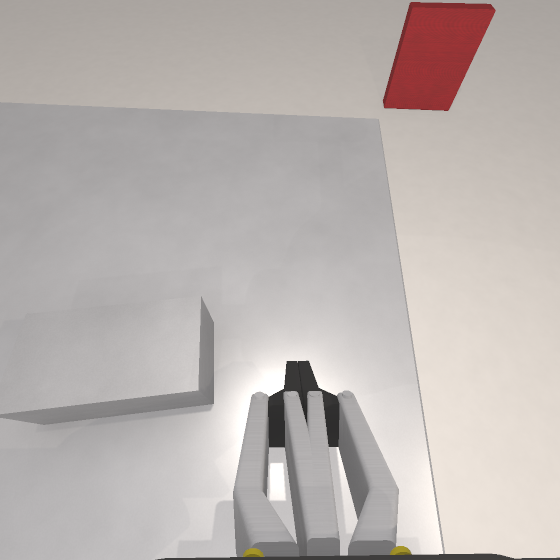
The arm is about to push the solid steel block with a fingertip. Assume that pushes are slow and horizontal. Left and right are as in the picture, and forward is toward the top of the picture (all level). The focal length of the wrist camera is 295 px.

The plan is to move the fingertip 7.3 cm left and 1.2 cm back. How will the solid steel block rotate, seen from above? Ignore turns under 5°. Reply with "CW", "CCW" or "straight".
CW

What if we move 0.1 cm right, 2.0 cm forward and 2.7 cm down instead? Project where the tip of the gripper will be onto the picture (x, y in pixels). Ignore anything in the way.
(297, 359)
